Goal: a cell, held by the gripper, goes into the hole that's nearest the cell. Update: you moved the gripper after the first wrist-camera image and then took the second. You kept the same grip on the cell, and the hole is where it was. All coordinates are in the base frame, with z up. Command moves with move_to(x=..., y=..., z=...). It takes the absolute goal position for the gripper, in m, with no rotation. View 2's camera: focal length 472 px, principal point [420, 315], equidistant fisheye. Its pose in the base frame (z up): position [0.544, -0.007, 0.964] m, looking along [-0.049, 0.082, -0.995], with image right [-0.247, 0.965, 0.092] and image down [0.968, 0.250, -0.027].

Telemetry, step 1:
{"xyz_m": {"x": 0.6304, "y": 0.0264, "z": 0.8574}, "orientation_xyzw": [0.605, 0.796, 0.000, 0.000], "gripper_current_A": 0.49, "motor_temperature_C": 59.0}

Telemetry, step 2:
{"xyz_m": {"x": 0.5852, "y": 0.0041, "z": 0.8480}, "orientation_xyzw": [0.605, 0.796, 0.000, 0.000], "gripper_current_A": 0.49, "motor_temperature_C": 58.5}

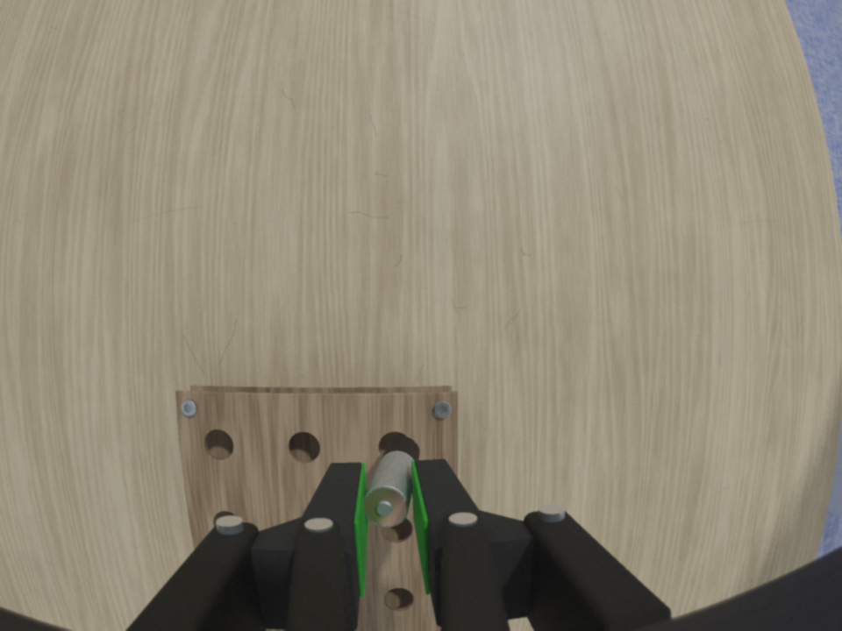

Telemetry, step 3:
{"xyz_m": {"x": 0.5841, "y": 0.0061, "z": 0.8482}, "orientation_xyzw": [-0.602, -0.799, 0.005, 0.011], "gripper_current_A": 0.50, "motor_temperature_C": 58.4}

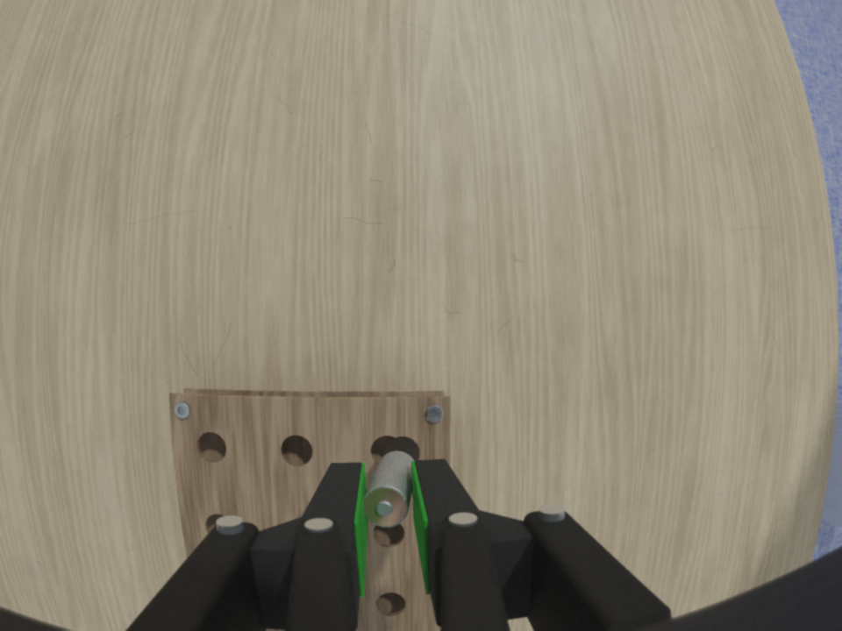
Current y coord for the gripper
0.0061 m
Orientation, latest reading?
[-0.602, -0.799, 0.005, 0.011]
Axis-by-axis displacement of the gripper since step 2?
{"x": -0.0011, "y": 0.0020, "z": 0.0002}
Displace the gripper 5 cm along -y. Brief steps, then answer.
Now at {"x": 0.5841, "y": 0.0061, "z": 0.8482}
Move by {"x": 0.0000, "y": -0.0500, "z": 0.0000}
x: 0.5841 + 0.0000 = 0.5841
y: 0.0061 - 0.0500 = -0.0439
z: 0.8482 + 0.0000 = 0.8482
So: move_to(x=0.5841, y=-0.0439, z=0.8482)
